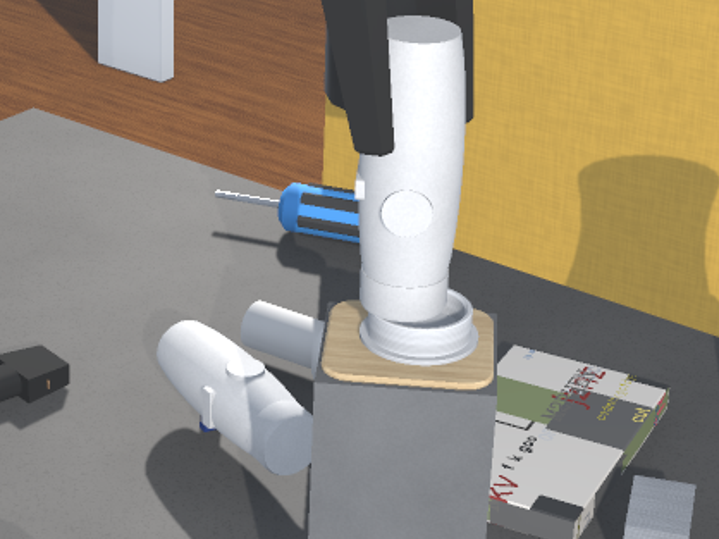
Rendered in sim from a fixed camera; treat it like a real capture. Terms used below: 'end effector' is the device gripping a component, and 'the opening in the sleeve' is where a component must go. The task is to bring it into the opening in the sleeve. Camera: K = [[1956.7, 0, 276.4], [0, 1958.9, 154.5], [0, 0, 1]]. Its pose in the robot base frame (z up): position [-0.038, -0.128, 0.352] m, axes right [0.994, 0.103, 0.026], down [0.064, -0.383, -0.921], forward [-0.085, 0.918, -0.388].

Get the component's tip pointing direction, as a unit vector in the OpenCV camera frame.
[-0.03, 0.92, 0.39]
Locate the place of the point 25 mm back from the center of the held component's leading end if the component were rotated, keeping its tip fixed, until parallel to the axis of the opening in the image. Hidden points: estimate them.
(407, 215)
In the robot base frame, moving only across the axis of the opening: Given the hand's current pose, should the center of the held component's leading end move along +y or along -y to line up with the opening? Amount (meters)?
0.006 m +y
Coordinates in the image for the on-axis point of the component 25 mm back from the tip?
(407, 215)
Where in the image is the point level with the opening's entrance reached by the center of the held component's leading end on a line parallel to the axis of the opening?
(402, 315)
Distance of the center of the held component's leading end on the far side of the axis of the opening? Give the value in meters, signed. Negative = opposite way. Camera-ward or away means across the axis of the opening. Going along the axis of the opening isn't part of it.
-0.006
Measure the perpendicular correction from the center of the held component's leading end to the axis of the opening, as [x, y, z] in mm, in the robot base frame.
[4.6, 6.4, 0.0]
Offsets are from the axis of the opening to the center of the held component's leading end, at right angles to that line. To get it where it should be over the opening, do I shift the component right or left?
right
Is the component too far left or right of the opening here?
left
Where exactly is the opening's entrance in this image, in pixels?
(420, 305)
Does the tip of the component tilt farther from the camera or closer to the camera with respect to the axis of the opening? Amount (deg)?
0 deg
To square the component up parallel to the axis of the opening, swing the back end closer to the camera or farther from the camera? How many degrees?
0 deg
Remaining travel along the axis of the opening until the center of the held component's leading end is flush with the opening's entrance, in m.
0.004 m
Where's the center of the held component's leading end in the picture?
(402, 302)
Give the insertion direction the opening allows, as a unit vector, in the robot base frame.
[0.00, 0.00, -1.00]
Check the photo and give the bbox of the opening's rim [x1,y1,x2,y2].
[376, 285, 465, 326]
